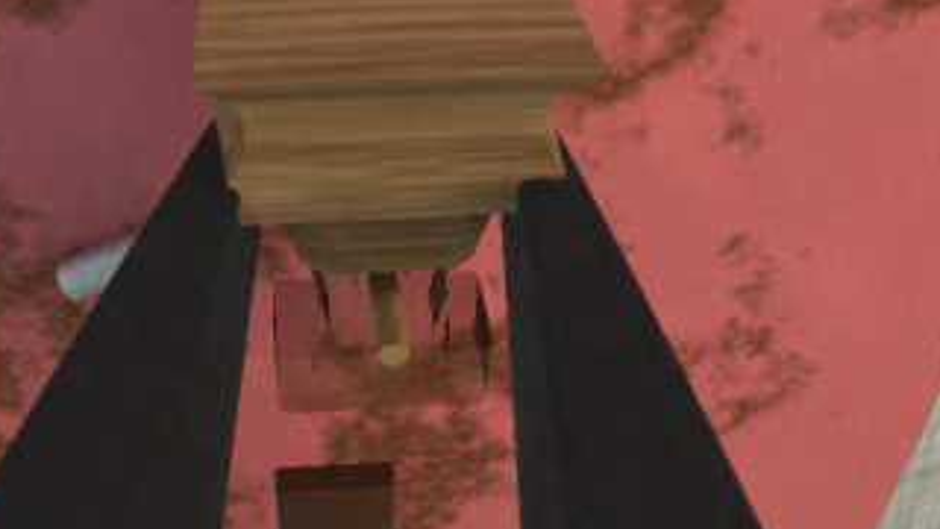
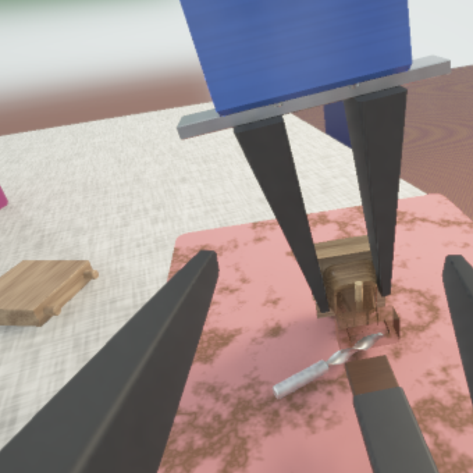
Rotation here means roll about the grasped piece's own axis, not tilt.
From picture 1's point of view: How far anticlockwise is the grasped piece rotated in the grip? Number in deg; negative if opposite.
6
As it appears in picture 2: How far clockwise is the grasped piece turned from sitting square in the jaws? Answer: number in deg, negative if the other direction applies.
6
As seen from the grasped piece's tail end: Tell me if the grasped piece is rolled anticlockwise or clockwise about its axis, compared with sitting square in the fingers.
Anticlockwise
